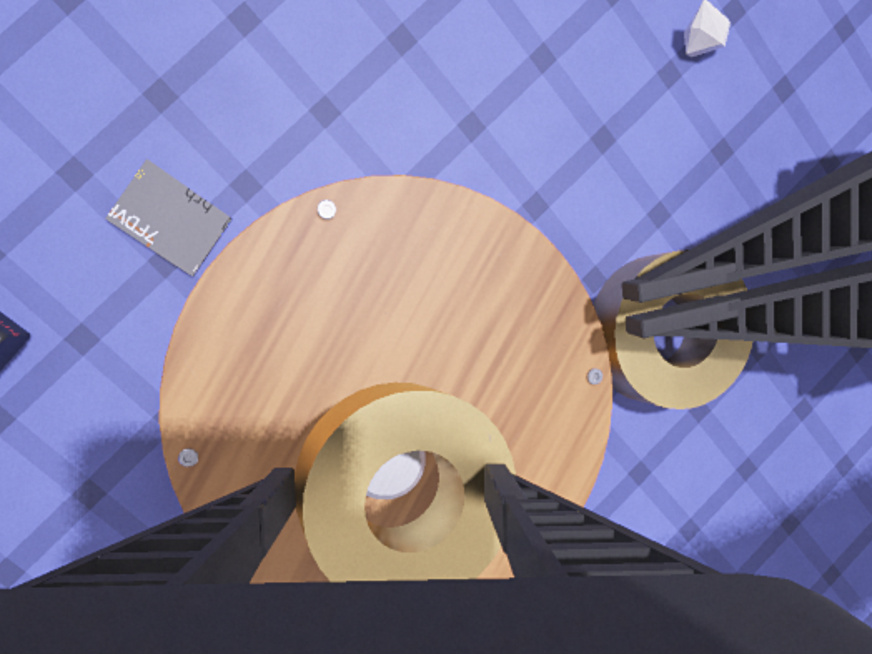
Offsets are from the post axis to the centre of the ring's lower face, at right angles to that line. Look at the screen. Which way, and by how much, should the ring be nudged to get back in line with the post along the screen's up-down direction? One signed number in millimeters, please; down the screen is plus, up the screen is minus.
-3.7 mm

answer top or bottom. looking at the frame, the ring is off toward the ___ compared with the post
bottom

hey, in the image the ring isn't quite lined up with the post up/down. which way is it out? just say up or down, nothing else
down

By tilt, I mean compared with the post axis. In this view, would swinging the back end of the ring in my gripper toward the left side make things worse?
No
